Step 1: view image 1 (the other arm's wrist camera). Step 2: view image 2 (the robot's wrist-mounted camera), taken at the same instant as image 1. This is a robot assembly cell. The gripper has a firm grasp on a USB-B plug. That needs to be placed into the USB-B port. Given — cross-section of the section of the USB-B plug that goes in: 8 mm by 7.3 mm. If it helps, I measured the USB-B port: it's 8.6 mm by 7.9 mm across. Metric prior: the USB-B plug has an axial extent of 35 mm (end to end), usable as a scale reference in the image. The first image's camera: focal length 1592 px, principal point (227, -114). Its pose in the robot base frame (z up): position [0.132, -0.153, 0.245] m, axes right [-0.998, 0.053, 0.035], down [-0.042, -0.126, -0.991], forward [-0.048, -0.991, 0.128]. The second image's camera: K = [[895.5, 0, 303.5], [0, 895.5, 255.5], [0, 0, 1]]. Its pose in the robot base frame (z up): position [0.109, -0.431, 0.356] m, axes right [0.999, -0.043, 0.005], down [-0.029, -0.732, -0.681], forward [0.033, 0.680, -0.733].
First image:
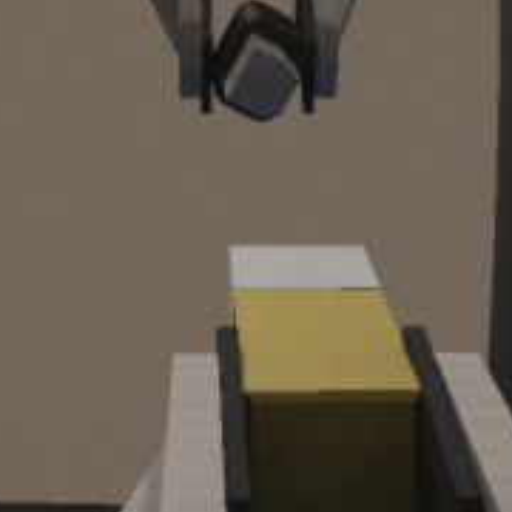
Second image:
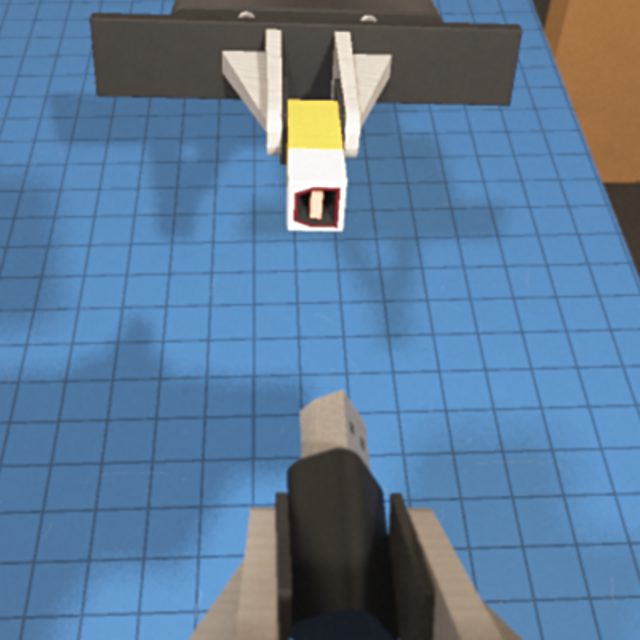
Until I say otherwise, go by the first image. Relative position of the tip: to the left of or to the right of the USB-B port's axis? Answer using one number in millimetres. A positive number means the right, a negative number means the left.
2.7
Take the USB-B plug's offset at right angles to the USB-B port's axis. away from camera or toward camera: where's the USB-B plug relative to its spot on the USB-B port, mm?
toward camera, 8.7 mm
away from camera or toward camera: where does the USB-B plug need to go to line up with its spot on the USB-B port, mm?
away from camera, 8.7 mm
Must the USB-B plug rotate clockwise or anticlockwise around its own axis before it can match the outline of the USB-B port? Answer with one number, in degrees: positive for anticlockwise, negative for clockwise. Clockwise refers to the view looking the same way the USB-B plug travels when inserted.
-28
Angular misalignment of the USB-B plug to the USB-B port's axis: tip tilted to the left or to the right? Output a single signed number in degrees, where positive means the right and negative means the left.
0
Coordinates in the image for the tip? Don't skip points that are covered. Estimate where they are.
(265, 85)
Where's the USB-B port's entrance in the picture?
(295, 314)
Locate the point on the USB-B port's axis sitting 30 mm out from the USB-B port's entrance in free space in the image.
(276, 226)
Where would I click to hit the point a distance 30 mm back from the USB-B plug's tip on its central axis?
(255, 51)
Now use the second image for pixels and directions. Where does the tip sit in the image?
(331, 413)
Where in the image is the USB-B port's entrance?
(316, 207)
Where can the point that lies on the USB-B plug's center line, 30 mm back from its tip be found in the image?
(343, 604)
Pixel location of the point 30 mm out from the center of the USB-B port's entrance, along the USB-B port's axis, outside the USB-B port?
(321, 300)
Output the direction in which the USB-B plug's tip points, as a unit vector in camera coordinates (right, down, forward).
[-0.02, -0.61, 0.79]
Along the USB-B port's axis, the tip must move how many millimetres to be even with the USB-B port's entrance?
66.1 mm
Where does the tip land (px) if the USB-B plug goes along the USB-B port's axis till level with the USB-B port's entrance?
(316, 170)
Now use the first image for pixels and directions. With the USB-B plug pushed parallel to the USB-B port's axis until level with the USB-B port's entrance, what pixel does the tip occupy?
(301, 211)
